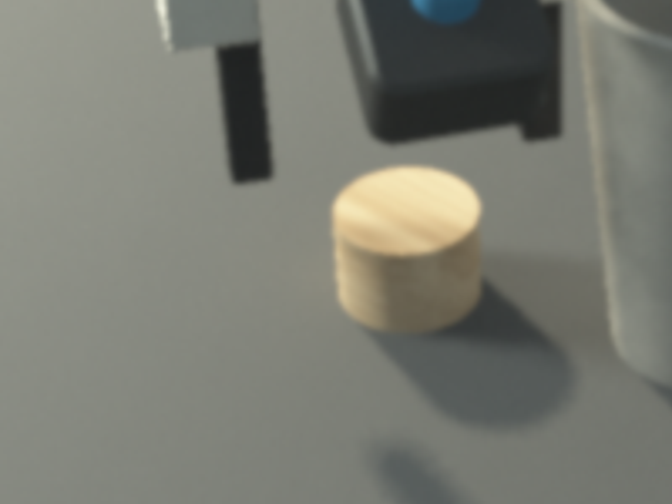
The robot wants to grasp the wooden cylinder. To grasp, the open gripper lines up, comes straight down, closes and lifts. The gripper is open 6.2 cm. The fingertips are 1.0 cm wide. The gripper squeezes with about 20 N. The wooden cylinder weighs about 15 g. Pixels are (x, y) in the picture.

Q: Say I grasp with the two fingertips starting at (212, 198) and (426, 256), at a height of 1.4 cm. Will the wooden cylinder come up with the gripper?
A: No.
